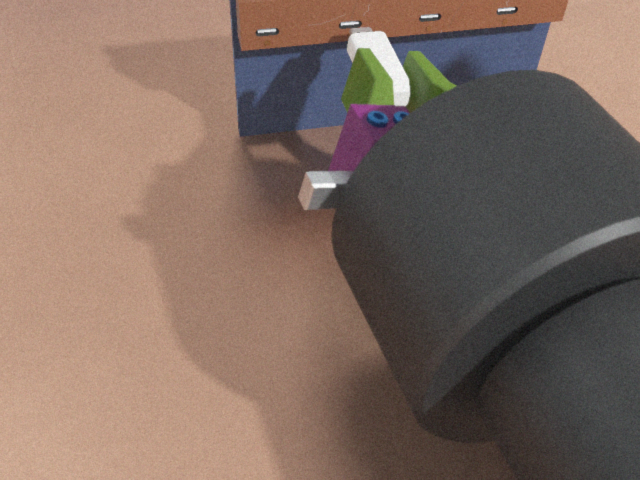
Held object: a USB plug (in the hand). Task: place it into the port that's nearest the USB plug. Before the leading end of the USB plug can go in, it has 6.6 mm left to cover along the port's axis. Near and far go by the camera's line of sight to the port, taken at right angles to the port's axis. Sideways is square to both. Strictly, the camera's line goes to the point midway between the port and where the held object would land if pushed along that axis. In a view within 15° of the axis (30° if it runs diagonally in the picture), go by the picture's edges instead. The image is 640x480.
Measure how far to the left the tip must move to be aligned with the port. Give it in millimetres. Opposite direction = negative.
2
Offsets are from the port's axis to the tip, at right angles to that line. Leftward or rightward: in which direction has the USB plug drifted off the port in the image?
Rightward
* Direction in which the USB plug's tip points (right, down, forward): [-0.24, -0.76, 0.61]
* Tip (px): [360, 30]
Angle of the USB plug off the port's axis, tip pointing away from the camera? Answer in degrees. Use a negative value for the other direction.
-4
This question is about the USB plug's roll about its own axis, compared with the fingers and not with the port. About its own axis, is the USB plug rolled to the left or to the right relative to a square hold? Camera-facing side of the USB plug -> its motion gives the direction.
Left
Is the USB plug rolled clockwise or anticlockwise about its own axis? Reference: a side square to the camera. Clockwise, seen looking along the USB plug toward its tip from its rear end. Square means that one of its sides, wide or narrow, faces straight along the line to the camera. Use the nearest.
Clockwise
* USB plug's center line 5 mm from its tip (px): [364, 38]
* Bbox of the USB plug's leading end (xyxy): [349, 26, 371, 33]
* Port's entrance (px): [350, 24]
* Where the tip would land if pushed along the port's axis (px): [355, 20]
